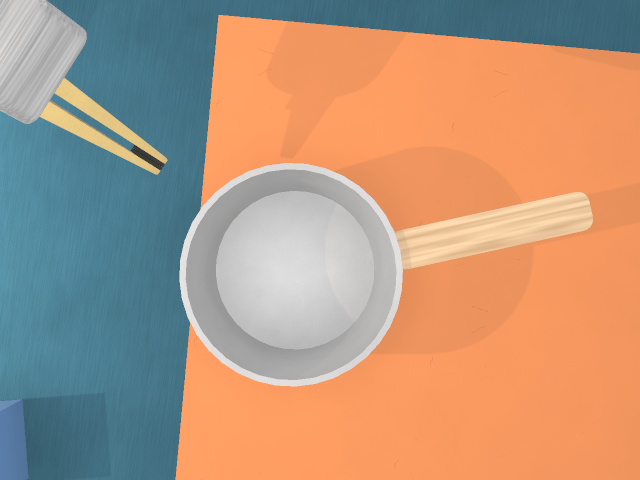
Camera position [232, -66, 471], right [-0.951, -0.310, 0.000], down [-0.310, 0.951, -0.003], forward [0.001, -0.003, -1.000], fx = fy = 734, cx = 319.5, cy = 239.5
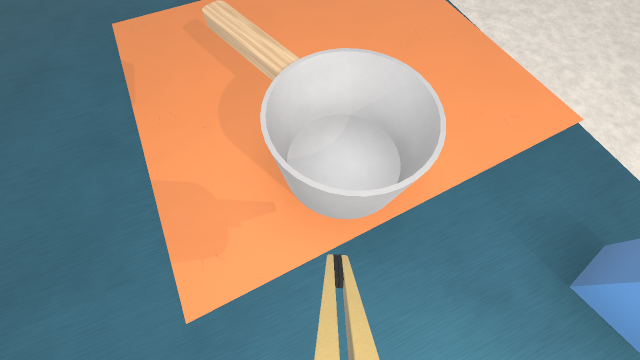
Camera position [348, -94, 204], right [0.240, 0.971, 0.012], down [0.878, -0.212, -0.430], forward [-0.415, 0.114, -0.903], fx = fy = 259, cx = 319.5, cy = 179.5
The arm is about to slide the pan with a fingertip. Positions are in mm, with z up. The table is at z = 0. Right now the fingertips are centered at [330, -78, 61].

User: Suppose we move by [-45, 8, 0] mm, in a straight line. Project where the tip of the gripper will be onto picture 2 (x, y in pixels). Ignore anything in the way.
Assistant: [330, 181]

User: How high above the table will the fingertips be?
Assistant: 61 mm

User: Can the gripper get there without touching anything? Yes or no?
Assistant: No
